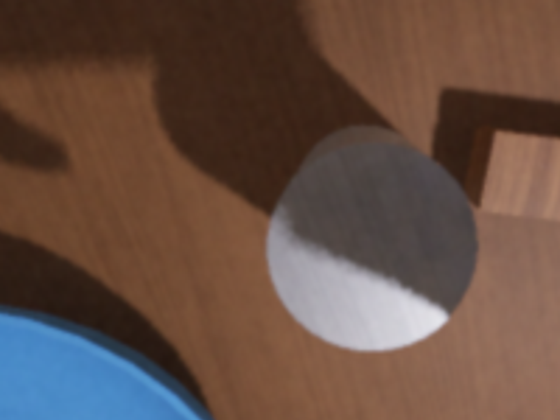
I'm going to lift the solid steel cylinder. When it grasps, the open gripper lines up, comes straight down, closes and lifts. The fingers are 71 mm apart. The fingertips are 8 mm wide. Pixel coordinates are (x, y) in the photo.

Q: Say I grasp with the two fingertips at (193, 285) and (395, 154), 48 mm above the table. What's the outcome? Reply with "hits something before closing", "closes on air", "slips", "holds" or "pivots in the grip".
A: hits something before closing
